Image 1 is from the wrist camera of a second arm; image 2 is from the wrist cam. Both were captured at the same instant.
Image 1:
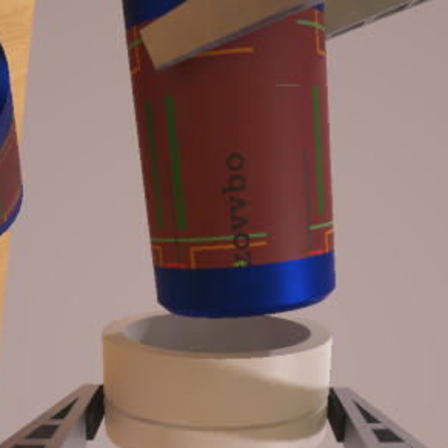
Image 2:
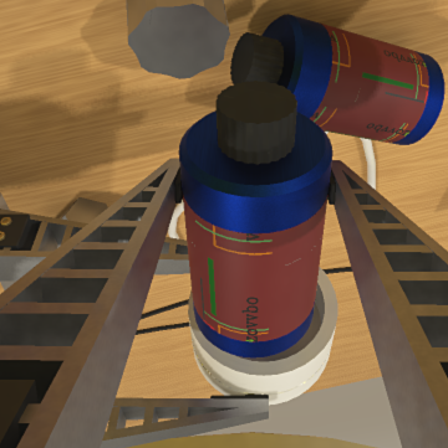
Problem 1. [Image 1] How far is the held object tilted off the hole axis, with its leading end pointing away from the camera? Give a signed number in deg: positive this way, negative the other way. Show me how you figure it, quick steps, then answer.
If it were straight, the held object would be seen about 80° from end-on
It's seen about 80° from end-on
Its back end leans 80 - 80 = 0°
Final answer: 0
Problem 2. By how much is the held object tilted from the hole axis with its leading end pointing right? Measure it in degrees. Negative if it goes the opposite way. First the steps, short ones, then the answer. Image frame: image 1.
Leading end at [246, 300]
50 mm back along its center line: [227, 62]
If it were straight, that would be at [252, 62]
The difference has a component of 25.1 px left
At about 4.82 px/mm, that's 25.1 / 4.82 = 5.2 mm
Its back end leans asin(5.2 / 50) = 6° that way, so its leading end points right
Final answer: +6
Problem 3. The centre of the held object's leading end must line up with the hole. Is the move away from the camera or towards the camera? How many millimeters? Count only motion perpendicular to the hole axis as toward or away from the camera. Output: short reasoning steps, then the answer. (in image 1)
Image 1: leading end at [246, 300], hole at [217, 329]
Image 2: leading end at [253, 308], hole at [263, 302]
Let g be the gap along the axis, d the offset away from image 1's camera, and s the offset to the right in image 1
s ≈ 6.7 mm
In image 1 it looks 6.7 mm out along the axis: 0.98 g + 0.22 d = 6.7
In image 2 it looks -3.1 mm across the axis (right is positive): 1.0 d + 0.02 s = -3.1
Solving: g = 7.6 mm, d = -3.2 mm
Final answer: Away, 3.2 mm
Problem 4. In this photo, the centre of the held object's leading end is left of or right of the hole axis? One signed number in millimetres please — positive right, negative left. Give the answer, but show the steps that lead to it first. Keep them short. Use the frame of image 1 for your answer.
Leading end at [246, 300], hole at [217, 329]
Gap along the axis ≈ 7.6 mm
Pushed straight in, it lands at [245, 333]
Its miss has a component of 28.8 px right
Scale that way ≈ 4.28 px/mm
Offset = 28.8 / 4.28 = 6.7 mm
Final answer: +6.7
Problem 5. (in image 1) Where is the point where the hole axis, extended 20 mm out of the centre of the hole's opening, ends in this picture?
[218, 243]
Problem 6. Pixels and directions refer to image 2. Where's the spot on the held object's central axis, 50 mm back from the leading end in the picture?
[255, 198]
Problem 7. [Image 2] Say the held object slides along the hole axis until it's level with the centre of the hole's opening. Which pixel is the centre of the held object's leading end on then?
[253, 319]
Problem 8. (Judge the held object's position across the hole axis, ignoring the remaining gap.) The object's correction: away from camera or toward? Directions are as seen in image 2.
Away from the camera.
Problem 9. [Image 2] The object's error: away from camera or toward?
Toward the camera.
